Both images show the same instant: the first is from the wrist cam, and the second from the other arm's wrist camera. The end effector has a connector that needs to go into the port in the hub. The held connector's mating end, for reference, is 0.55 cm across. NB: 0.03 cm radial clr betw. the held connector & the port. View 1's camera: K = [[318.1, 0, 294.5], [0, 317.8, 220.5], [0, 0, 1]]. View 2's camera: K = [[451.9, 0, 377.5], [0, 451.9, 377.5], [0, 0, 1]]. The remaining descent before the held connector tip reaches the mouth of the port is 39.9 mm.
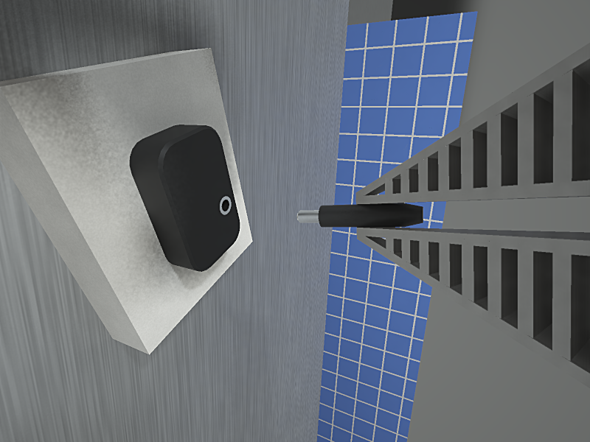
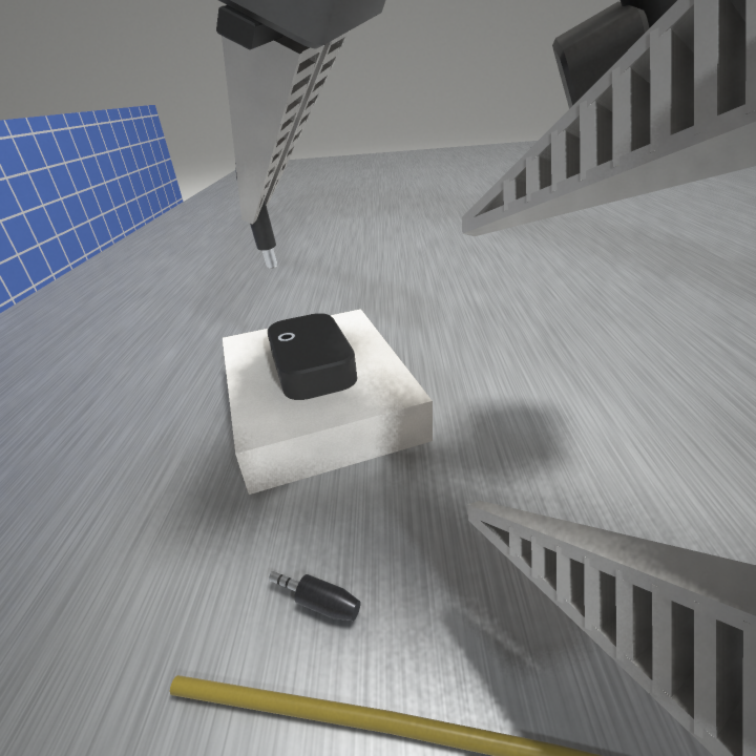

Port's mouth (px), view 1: [225, 205]
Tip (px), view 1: [298, 216]
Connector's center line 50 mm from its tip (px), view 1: [419, 214]
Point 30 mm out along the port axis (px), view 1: [279, 213]
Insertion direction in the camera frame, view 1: [-0.90, -0.14, 0.40]
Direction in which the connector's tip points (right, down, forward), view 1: [-0.91, 0.01, 0.42]
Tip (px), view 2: [272, 266]
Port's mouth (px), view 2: [286, 336]
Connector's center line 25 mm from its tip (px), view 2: [258, 217]
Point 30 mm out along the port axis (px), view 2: [275, 285]
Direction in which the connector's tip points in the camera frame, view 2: [0.09, 0.74, 0.67]
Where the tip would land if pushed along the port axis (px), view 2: [286, 336]
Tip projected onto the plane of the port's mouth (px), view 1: [225, 205]
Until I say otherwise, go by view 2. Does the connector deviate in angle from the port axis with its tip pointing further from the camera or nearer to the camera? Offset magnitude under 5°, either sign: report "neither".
Further
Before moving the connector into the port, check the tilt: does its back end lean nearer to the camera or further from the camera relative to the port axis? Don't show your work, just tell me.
Nearer
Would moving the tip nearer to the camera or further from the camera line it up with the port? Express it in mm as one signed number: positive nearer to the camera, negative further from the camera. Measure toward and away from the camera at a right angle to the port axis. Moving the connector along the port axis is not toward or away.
-0.1
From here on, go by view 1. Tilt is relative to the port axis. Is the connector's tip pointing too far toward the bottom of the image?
Yes
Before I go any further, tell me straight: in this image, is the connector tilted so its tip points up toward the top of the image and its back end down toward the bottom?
No
